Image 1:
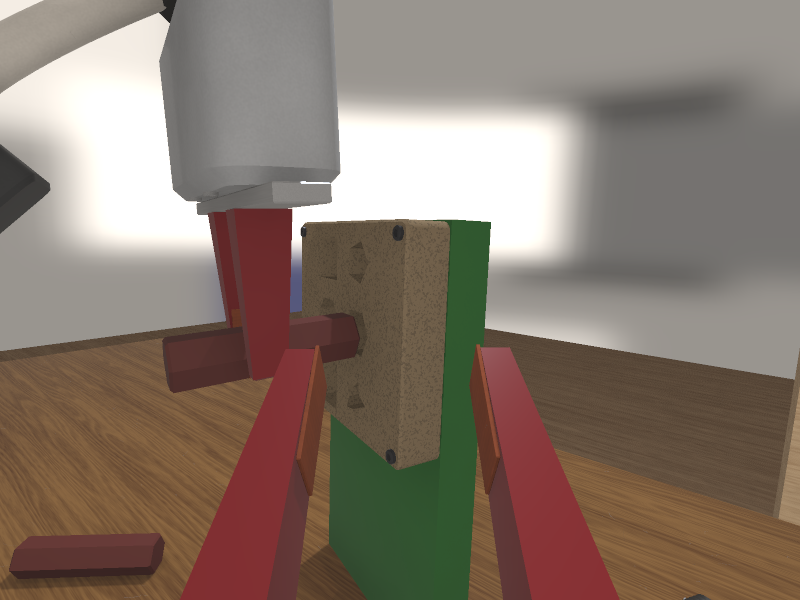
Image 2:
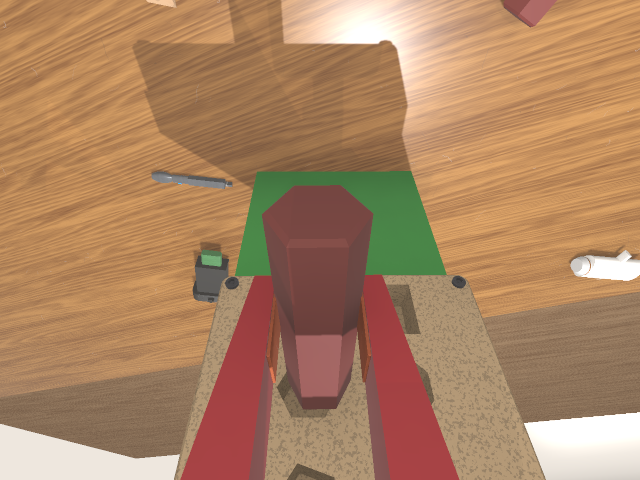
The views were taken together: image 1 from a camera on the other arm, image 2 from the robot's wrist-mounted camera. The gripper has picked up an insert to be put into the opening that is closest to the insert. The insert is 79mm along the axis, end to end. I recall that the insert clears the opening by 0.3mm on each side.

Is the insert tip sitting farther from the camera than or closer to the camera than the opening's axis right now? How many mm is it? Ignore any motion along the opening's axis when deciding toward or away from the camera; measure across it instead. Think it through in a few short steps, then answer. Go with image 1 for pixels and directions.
Image 1: tip at x=350, y=334, opening at x=356, y=332
Image 2: tip at x=319, y=381, opening at x=308, y=387
Let g be the gap along the axis, d the offset away from image 1's camera, and s the offset downward in image 1
s ≈ 0.5 mm
In image 1 it looks 2.7 mm out along the axis: 0.9 g + 0.44 d = 2.7
In image 2 it looks 4.0 mm across the axis (right is positive): 0.99 d - 0.16 s = 4.0
Solving: g = 1.0 mm, d = 4.1 mm
=> 4.1 mm farther

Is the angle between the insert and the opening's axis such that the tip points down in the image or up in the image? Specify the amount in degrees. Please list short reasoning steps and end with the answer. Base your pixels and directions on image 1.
Tip at x=350, y=334
50 mm back along its center line: x=242, y=352
If it were straight, that would be at x=242, y=344
The difference has a component of 8.0 px down in the image
At about 2.4 px/mm, that's 8.0 / 2.4 = 3.3 mm
Its rear end leans asin(3.3 / 50) = 4° that way, so its tip points up in the image
=> 4° up

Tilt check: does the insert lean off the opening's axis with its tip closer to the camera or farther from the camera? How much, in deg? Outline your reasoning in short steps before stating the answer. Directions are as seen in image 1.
If it were straight, the insert would be seen about 64° from end-on
It's seen about 65° from end-on
Its rear end leans 65 - 64 = 1° farther from the camera, so its tip points closer to the camera
=> 1° closer

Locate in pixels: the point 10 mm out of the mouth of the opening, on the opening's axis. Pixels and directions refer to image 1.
x=336, y=334

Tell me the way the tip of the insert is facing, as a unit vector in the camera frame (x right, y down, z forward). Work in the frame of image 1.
[0.84, -0.11, 0.53]

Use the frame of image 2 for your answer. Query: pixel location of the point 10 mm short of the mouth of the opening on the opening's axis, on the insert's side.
x=308, y=376

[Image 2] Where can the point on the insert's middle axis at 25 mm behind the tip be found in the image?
x=319, y=346

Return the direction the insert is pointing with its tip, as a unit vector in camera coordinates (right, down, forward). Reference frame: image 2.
[0.00, 0.73, 0.68]

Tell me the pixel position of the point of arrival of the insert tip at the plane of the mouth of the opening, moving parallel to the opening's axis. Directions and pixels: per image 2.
x=319, y=382

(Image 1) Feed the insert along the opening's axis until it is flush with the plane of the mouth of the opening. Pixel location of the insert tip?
x=352, y=333

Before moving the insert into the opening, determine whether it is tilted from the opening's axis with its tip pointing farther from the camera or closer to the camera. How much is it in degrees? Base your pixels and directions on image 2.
4° closer

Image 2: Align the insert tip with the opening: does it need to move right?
no

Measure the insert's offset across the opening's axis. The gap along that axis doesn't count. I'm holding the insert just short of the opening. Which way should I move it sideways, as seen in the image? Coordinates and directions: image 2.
Left.
